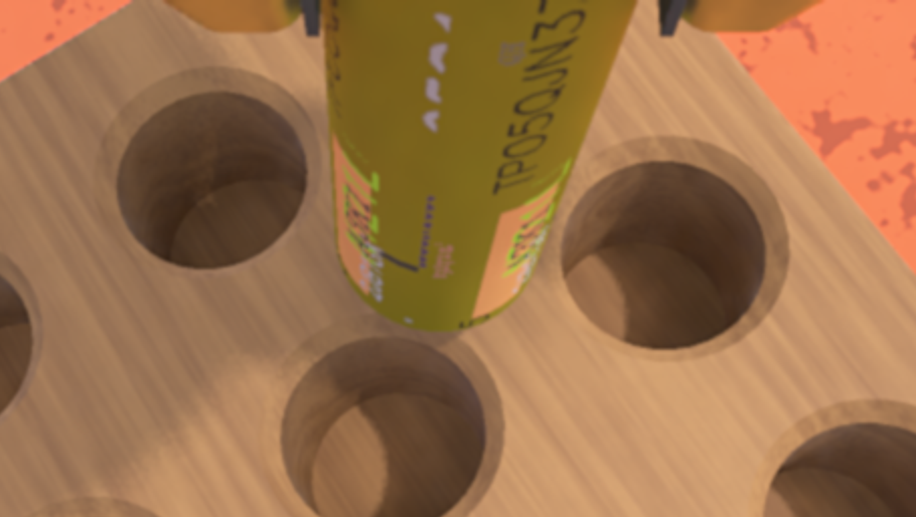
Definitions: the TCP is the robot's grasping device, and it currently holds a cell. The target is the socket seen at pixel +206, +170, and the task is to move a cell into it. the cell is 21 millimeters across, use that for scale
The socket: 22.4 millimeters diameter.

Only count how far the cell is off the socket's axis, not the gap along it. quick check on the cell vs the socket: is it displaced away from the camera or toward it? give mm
toward the camera, 20 mm
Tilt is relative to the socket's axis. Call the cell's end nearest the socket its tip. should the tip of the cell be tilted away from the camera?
no
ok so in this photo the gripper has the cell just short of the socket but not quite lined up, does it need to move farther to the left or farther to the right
farther to the left
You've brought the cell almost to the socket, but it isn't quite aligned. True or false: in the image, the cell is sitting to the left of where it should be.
False
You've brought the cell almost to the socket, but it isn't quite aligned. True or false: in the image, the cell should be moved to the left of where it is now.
True
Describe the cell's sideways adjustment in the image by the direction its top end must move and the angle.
Left, 6°
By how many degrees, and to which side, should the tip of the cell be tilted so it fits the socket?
6° to the right
